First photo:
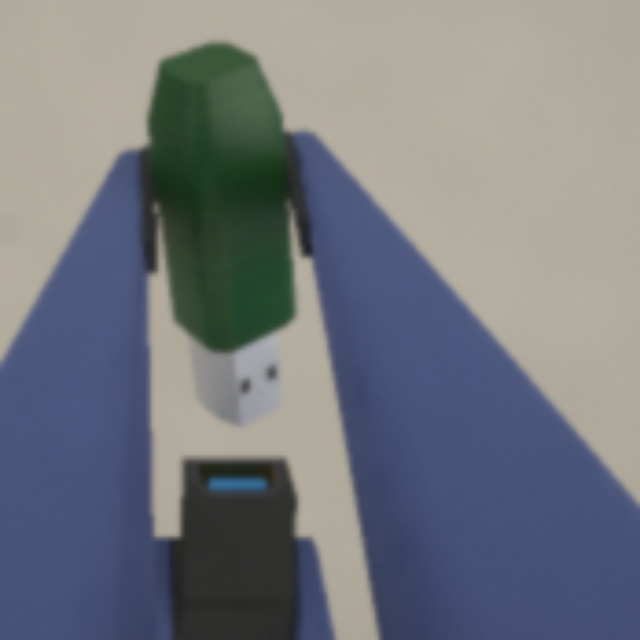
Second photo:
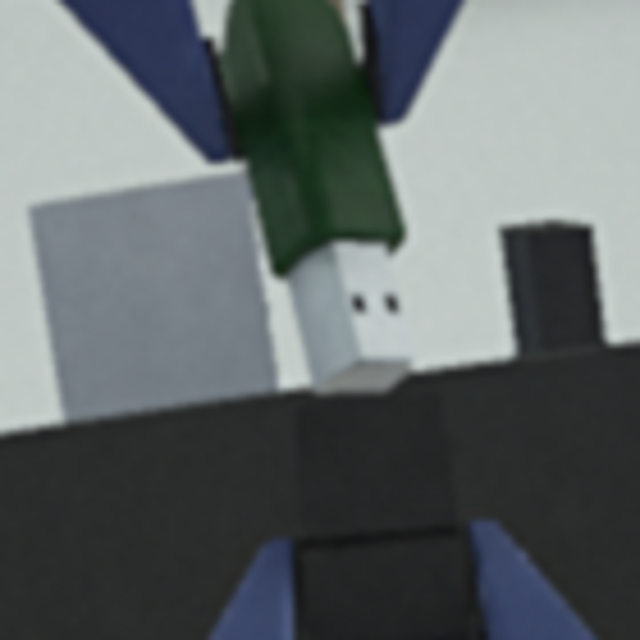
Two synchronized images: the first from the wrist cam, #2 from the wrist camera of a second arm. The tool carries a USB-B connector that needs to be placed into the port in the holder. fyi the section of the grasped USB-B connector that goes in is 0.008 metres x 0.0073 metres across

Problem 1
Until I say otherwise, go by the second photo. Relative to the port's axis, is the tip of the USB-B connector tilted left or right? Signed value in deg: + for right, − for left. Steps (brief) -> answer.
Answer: Tip at x=369, y=376
30 mm back along its center line: x=298, y=96
If it were straight, that would be at x=346, y=150
The difference has a component of 41.7 px left
At about 9.92 px/mm, that's 41.7 / 9.92 = 4.2 mm
Its back end leans asin(4.2 / 30) = 8° that way, so its tip points right
Answer: +8

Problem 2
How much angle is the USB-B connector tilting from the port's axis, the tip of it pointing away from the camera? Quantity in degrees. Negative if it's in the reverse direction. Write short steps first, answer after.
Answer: Tip at x=369, y=376
30 mm back along its center line: x=298, y=96
If it were straight, that would be at x=346, y=150
The difference has a component of 71.3 px towards the camera
At about 7.26 px/mm, that's 71.3 / 7.26 = 9.8 mm
Its back end leans asin(9.8 / 30) = 19° that way, so its tip points away from the camera
Answer: +19

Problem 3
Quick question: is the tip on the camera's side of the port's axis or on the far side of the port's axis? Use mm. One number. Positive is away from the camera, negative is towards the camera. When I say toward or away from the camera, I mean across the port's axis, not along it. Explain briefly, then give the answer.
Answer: The second photo: tip at x=369, y=376, port at x=371, y=439
The first photo: tip at x=243, y=402, port at x=238, y=477
Let g be the gap along the axis, d the offset away from the second photo's camera, and s the offset to the right in the second photo
s ≈ 0.4 mm
In the second photo it looks 5.7 mm out along the axis: 0.82 g - 0.58 d = 5.7
In the first photo it looks 8.6 mm out along the axis: 0.91 g + 0.4 d + 0.04 s = 8.6
Solving: g = 8.5 mm, d = 2.2 mm
Answer: +2.2

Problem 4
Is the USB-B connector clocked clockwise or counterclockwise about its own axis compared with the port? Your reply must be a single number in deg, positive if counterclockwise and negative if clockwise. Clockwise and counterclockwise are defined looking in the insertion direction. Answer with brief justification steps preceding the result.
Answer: Across its tip, its midline runs from x=332, y=378 to x=406, y=375
Matched to the port, that would run from x=327, y=386 to x=412, y=367
So it's rolled about 30° counterclockwise
Answer: +30
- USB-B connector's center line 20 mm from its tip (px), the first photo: x=228, y=257
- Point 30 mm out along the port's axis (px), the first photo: x=248, y=222
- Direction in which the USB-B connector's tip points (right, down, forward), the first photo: [0.12, 0.90, 0.43]
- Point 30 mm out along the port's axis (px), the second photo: x=347, y=193
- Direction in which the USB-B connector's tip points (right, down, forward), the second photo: [0.22, 0.94, -0.26]
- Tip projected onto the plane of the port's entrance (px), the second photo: x=377, y=452
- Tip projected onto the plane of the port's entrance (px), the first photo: x=240, y=470
